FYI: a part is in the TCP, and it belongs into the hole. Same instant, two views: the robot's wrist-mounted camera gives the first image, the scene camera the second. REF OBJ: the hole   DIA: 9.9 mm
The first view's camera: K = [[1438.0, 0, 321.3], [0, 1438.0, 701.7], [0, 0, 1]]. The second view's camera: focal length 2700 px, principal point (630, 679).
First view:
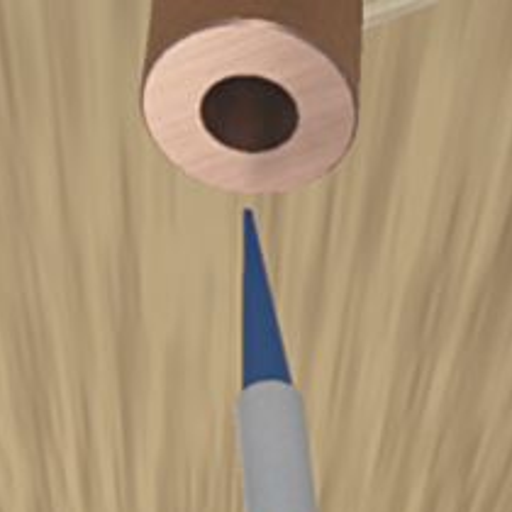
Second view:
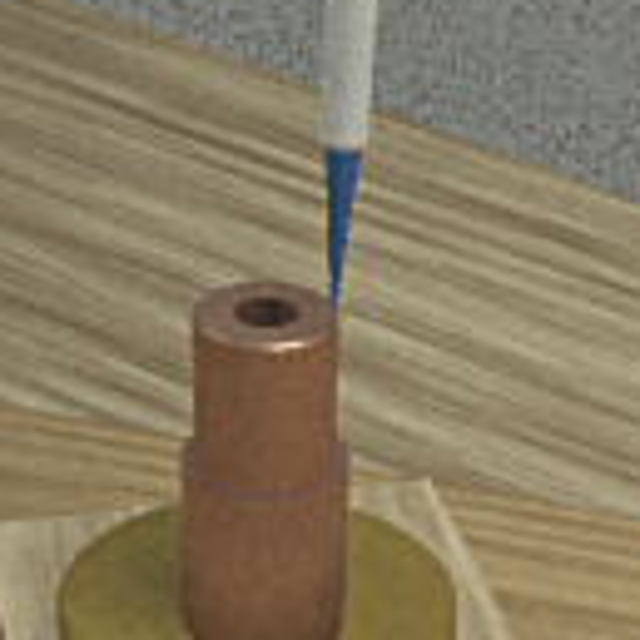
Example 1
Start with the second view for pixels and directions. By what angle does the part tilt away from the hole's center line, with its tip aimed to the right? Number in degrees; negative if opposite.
-2
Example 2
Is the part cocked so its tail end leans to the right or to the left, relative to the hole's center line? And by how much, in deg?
right, 2 degrees
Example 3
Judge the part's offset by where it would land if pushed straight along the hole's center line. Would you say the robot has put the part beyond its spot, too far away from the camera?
No
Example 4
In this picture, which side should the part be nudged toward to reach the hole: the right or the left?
It should be nudged toward the left.
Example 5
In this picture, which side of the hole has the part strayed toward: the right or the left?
It has strayed toward the right.
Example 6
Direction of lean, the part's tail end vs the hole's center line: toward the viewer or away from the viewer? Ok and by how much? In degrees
away, 8 degrees
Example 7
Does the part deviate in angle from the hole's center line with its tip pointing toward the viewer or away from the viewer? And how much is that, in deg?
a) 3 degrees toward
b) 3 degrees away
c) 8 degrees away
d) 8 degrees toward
d
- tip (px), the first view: (247, 211)
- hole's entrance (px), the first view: (249, 114)
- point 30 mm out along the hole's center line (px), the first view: (227, 360)
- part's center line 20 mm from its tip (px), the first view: (264, 367)
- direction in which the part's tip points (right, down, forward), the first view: [-0.11, -0.91, 0.41]
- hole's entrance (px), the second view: (266, 312)
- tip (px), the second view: (333, 304)
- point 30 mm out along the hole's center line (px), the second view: (267, 119)
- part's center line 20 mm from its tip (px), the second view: (342, 170)
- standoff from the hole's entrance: 2.9 mm
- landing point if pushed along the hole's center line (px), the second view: (333, 322)
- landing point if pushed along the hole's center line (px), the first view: (249, 190)
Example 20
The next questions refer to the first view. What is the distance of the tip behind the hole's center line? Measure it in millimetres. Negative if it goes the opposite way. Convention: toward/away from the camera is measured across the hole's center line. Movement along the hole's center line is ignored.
+10.0
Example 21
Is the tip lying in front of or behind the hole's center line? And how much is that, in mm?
behind, 10.0 mm
